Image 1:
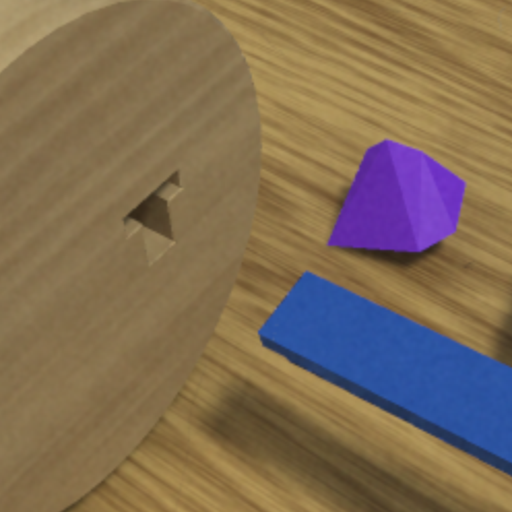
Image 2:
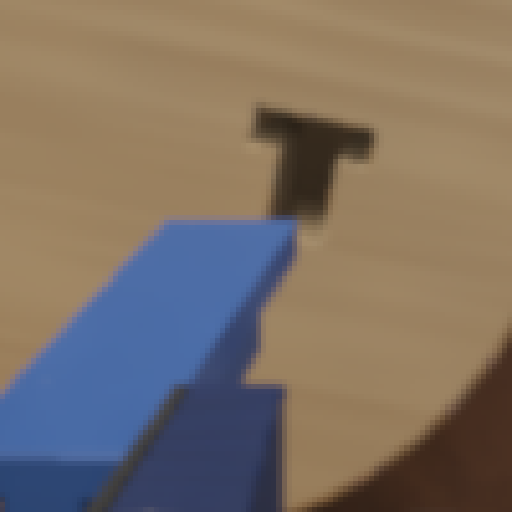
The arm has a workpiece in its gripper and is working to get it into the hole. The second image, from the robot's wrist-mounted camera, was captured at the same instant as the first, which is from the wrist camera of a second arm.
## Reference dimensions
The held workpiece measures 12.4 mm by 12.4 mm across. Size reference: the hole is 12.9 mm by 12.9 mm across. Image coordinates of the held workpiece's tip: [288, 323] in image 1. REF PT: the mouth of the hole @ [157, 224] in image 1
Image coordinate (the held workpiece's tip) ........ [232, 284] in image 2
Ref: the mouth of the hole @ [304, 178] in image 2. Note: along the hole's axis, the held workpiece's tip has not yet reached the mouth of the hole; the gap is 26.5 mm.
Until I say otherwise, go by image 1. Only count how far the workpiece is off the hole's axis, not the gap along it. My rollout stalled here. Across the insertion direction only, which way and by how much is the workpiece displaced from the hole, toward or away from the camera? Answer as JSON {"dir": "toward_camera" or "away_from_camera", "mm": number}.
{"dir": "away_from_camera", "mm": 2.9}
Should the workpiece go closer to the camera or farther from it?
Closer
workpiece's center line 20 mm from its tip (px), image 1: [401, 380]
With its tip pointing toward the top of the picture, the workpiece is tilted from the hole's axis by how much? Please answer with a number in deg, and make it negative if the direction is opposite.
-0.6
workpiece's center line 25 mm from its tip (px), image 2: [180, 356]
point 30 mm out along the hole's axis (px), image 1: [313, 302]
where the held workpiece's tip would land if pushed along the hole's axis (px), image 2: [276, 219]
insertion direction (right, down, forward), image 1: [-0.77, -0.37, 0.51]
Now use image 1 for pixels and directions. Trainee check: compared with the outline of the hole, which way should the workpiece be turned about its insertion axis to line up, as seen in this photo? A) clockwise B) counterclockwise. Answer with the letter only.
A
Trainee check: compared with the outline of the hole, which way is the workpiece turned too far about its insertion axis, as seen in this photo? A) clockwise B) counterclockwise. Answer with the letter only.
B
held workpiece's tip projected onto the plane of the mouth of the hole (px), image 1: [153, 254]
